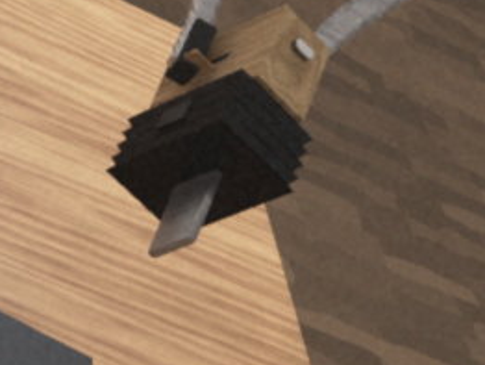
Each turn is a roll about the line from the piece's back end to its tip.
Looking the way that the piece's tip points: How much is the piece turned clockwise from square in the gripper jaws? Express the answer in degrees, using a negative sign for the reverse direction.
-20.2
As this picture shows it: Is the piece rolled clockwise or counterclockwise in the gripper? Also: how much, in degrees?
20.2° clockwise
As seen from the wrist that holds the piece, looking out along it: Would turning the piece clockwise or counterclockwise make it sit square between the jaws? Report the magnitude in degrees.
20.2° clockwise
